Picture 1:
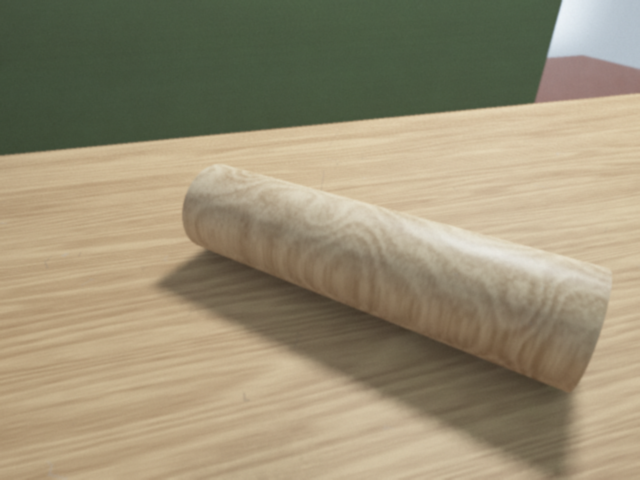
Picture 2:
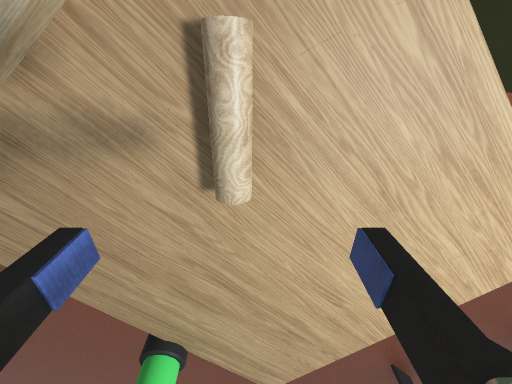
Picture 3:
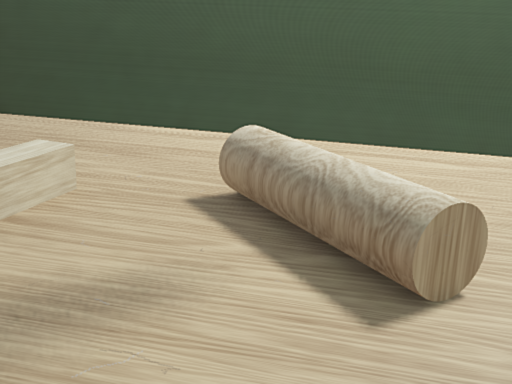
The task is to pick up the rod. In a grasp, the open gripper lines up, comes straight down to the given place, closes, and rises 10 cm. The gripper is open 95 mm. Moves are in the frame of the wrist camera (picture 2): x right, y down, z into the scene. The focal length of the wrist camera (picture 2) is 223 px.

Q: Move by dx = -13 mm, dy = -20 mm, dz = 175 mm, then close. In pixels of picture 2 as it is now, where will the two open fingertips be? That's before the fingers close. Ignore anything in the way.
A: [193, 190] and [276, 190]

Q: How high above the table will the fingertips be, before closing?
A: 18 mm

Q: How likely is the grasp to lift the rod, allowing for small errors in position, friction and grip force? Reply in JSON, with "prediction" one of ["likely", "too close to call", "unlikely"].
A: {"prediction": "likely"}

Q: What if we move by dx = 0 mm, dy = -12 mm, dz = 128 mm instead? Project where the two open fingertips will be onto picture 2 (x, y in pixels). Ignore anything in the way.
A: [193, 199] and [294, 199]

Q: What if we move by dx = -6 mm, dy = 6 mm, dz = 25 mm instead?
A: [119, 243] and [318, 243]
